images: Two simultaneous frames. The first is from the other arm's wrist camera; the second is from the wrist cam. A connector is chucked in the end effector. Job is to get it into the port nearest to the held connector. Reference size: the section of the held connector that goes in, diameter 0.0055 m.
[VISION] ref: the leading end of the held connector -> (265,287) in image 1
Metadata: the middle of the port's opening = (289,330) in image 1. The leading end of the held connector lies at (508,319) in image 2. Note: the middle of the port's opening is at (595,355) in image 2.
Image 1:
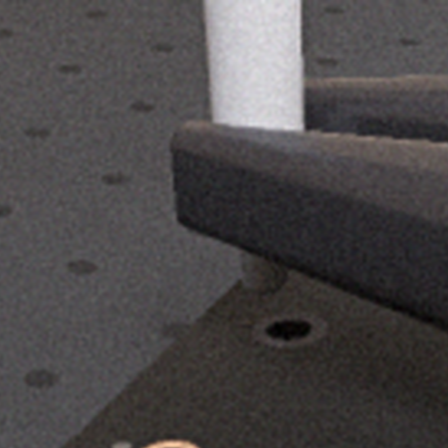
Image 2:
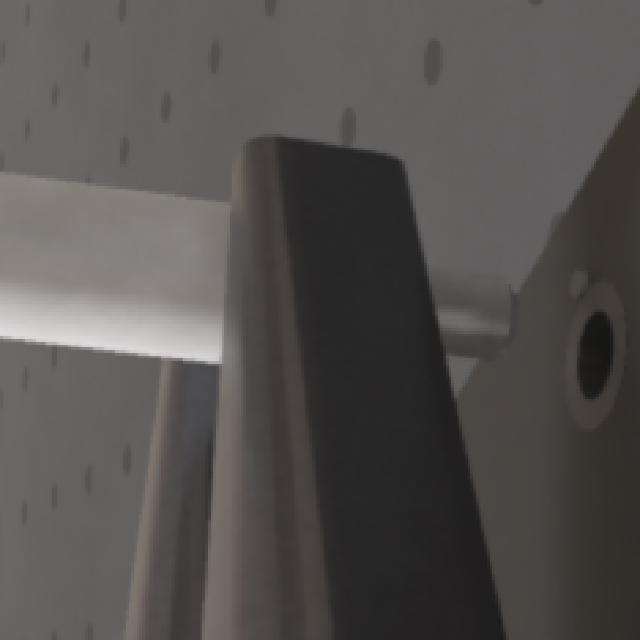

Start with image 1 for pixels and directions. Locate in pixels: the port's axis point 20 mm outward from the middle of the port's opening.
(284,159)
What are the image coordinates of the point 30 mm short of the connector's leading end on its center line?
(252,7)
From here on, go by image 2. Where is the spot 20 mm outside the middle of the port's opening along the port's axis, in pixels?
(298,311)
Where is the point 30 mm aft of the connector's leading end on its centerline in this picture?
(51,260)
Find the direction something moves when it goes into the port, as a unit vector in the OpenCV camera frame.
[0.96, 0.18, 0.22]
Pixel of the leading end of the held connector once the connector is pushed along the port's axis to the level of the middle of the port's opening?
(584,330)
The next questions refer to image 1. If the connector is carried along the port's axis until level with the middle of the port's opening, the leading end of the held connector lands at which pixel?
(267,330)
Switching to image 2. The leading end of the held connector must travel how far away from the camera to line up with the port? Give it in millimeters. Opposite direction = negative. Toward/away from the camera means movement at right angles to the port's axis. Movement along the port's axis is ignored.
-2.3
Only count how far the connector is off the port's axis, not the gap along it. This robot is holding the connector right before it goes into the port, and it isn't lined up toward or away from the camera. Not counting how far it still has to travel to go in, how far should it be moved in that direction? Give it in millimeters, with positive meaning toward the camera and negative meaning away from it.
+2.3 mm
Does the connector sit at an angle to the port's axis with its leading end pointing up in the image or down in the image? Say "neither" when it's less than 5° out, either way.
neither
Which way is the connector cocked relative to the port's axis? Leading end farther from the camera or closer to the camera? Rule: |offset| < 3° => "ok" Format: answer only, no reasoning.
ok
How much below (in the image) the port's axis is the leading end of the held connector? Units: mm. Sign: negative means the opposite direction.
-1.4
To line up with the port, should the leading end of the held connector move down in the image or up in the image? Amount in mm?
Down, 1.4 mm
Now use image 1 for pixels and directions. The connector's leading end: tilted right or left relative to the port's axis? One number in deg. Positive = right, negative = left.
0
